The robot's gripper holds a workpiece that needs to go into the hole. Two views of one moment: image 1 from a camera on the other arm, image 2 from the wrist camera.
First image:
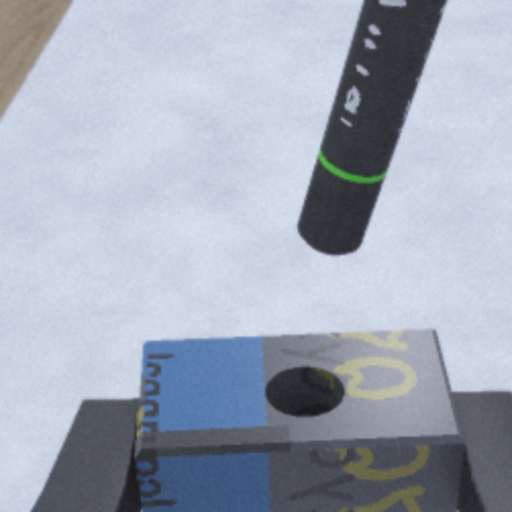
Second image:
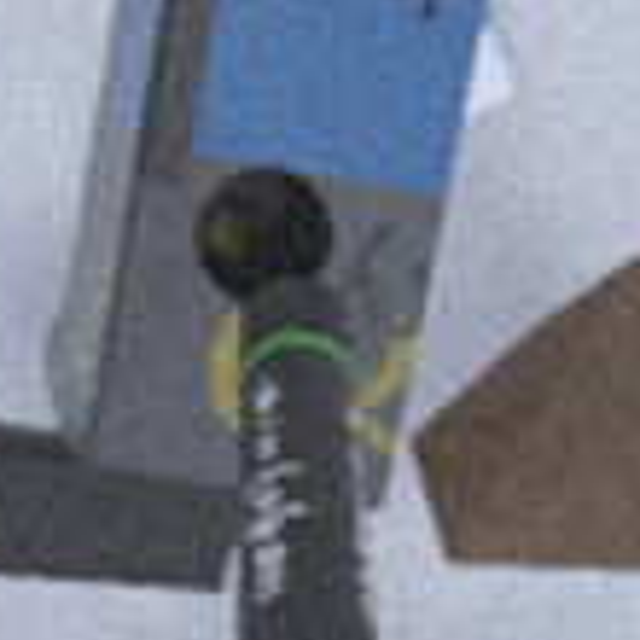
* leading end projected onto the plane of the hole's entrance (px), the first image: (326, 395)
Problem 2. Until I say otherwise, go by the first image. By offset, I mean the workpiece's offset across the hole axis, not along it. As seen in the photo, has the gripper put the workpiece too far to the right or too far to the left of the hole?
It has put it too far to the right.
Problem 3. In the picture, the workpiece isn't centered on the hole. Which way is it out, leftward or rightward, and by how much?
Rightward, 3 mm
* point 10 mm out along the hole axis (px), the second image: (283, 254)
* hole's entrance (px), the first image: (304, 391)
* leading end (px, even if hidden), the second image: (295, 326)
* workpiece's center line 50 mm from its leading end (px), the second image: (306, 625)
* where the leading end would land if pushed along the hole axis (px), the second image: (244, 270)
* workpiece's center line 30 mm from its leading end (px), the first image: (394, 34)
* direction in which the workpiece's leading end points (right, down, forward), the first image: [-0.24, 0.67, 0.71]
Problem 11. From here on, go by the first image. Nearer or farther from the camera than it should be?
nearer
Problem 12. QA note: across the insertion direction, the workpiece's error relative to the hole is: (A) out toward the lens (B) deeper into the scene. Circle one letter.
A
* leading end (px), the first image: (327, 238)
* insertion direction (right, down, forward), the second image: [-0.16, -0.34, 0.93]
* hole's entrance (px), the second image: (265, 236)
